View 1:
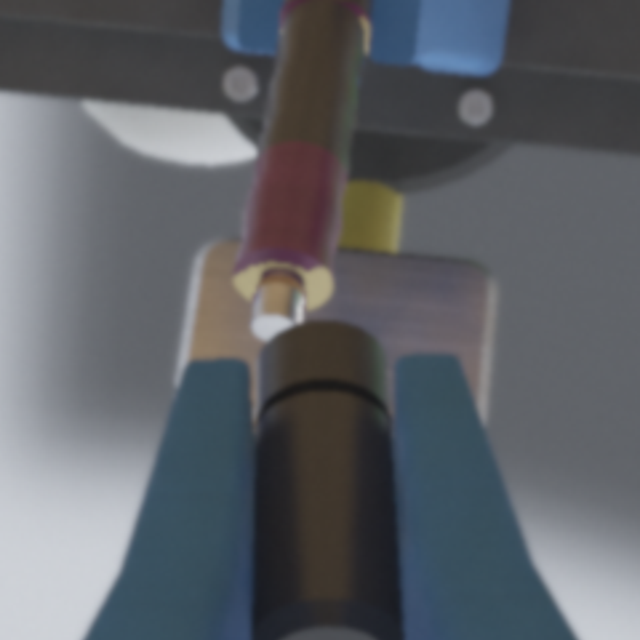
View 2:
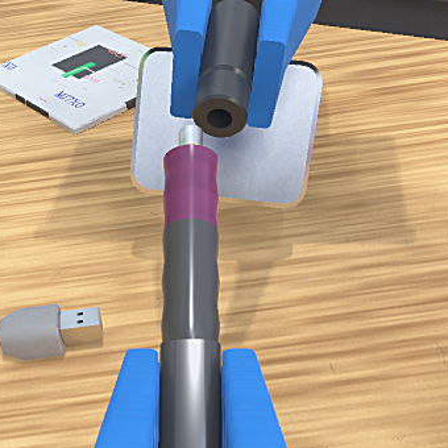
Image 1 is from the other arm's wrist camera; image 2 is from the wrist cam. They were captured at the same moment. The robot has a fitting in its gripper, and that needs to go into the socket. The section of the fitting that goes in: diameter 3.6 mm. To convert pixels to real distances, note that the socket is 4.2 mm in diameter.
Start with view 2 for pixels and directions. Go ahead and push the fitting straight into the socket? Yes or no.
No. Tilt the fitting's rear end 8.0° to the left and 8.6° nearer to the camera, pivoting on its tip. Move the fitting 4.0 mm to the right and 7.6 mm further from the camera. Then push it straight in.
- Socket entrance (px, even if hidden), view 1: [322, 363]
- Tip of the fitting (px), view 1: [274, 329]
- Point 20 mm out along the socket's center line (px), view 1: [318, 178]
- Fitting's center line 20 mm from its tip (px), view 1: [306, 141]
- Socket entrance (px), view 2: [219, 118]
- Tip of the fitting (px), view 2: [190, 132]
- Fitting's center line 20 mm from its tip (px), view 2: [190, 257]
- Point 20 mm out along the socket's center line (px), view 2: [204, 216]
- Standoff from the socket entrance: 11.4 mm
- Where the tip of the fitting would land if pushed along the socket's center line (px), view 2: [200, 76]
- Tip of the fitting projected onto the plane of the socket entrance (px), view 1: [273, 439]
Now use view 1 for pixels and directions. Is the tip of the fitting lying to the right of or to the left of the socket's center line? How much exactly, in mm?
Left, 3.5 mm
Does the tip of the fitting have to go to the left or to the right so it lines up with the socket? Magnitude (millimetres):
Right, 3.5 mm
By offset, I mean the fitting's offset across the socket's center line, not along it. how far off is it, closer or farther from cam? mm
farther, 7.8 mm
